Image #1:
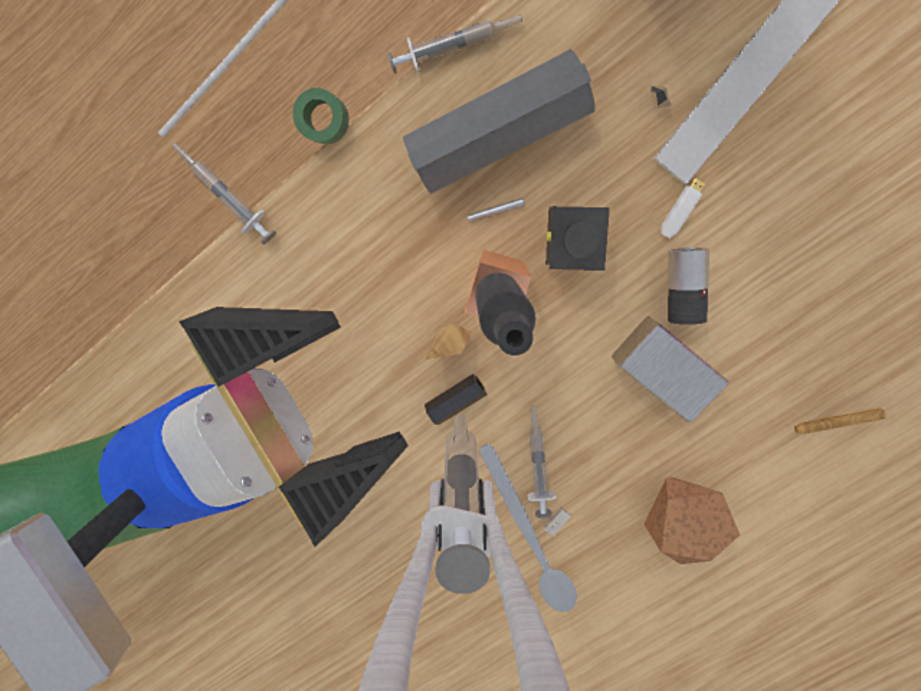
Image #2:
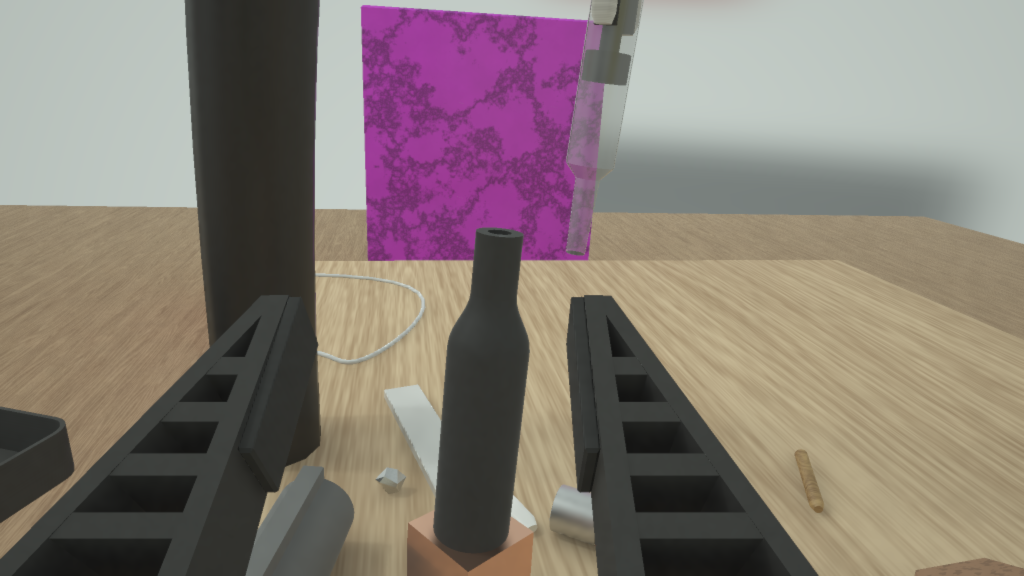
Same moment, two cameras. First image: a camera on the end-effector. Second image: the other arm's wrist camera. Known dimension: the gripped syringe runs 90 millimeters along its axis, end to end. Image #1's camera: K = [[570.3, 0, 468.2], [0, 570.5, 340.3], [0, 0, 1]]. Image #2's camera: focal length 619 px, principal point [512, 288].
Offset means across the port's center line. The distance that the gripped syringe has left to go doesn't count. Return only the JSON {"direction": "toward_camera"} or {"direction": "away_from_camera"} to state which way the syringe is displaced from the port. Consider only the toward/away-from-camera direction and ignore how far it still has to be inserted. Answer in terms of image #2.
{"direction": "toward_camera"}

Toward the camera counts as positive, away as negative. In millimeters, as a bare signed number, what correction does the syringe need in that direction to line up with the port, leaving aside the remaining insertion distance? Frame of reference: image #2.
-32.4

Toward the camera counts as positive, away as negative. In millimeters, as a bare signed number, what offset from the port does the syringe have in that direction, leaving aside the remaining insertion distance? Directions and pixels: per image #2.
32.4

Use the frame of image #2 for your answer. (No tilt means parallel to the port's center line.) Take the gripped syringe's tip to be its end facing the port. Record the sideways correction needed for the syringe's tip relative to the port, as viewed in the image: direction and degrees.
Right, 2°

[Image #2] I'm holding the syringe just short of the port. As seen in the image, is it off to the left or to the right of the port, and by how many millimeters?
To the right, 20.1 mm

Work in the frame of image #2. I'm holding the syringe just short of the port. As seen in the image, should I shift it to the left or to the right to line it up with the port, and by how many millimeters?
To the left, 20.1 mm
